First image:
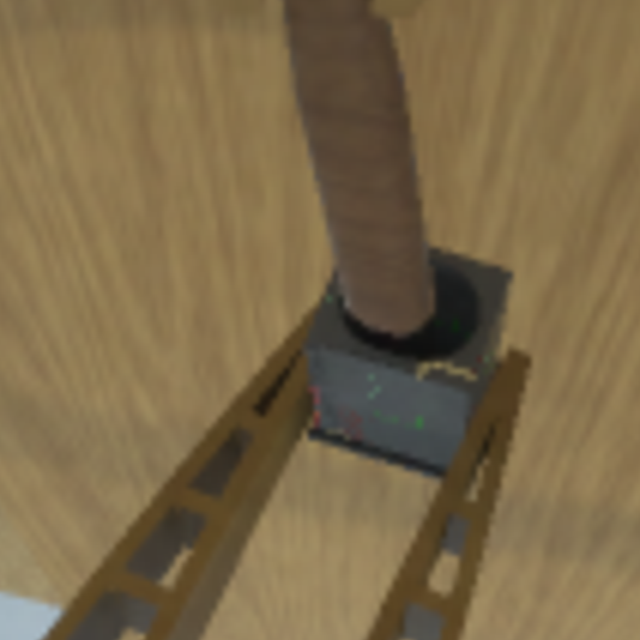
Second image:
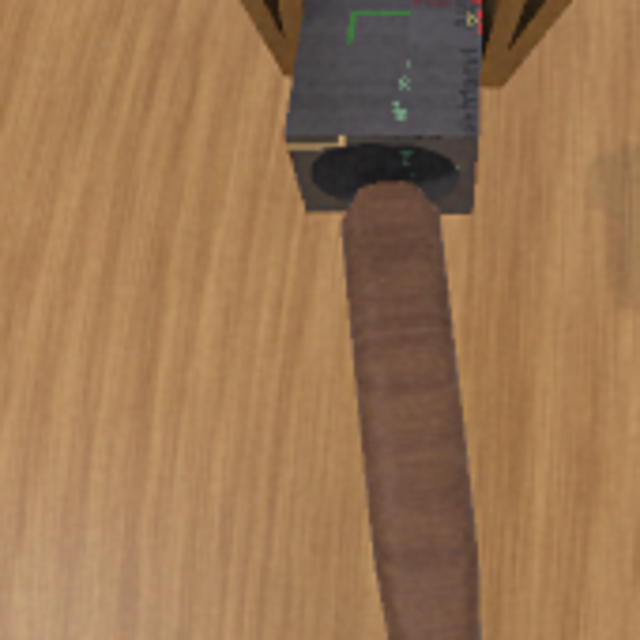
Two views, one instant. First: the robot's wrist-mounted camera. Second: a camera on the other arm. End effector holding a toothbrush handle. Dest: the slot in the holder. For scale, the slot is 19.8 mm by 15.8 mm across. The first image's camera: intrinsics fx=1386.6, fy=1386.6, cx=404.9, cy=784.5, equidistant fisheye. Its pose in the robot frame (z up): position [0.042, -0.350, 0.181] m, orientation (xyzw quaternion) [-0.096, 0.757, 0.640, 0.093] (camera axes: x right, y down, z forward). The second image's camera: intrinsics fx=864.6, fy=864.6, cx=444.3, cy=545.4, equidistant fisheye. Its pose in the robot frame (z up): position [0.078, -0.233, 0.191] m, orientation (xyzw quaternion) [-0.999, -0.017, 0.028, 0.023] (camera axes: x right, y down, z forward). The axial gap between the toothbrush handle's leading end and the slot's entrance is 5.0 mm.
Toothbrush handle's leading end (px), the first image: (392, 317)
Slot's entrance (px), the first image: (409, 305)
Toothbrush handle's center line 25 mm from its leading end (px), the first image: (371, 203)
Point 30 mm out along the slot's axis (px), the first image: (411, 202)
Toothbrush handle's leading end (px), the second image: (387, 190)
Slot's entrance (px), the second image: (384, 176)
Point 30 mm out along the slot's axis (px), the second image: (369, 390)
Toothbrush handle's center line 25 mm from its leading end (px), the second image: (407, 383)
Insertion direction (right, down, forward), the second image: [0.04, -0.99, 0.13]
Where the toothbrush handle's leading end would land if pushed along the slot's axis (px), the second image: (390, 158)
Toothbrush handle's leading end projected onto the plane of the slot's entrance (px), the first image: (392, 332)
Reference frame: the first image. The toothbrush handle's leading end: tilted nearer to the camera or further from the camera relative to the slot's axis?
Nearer
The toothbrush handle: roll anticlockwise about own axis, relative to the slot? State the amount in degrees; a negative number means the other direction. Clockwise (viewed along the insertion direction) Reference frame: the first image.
-3
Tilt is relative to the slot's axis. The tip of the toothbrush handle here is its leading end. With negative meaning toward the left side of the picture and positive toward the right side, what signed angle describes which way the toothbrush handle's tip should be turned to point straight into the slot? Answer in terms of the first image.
-6°
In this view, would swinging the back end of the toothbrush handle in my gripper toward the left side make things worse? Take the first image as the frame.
Yes
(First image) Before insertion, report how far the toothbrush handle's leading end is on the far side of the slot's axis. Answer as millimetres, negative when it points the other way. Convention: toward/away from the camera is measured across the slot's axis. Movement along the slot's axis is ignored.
-4.1
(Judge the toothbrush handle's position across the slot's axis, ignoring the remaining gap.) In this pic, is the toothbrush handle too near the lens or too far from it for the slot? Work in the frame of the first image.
Too near
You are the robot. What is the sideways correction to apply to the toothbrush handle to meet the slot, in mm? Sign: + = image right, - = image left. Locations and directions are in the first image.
+2.3 mm
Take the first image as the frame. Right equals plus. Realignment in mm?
2.3 mm
